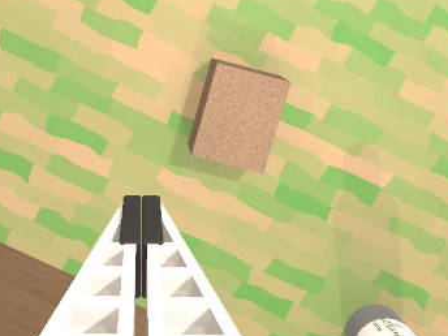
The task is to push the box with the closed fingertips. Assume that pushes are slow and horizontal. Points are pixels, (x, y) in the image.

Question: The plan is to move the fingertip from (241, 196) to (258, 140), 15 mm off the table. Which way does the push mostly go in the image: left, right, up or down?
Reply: up

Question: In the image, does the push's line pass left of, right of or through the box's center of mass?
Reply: Right of it

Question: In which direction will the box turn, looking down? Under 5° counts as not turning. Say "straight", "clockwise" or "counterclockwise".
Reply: counterclockwise
